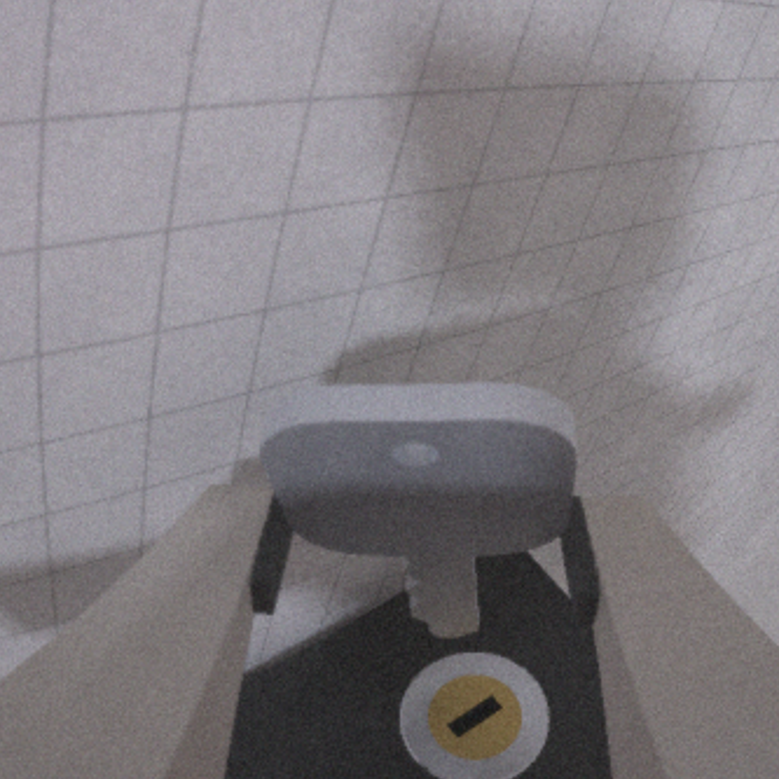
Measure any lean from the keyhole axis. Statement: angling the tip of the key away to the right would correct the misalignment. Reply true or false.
false

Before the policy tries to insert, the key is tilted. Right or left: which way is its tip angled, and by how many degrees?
Right, 4 degrees

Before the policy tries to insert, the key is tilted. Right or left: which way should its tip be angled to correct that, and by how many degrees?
Left, 4 degrees

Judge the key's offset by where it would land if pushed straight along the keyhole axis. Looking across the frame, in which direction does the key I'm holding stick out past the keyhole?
To the left.

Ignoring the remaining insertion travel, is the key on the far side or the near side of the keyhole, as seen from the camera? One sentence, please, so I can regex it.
It is on the far side.

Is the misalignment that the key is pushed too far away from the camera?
Yes

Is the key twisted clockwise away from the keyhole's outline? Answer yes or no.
Yes

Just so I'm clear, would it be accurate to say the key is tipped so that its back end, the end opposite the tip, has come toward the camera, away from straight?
Yes
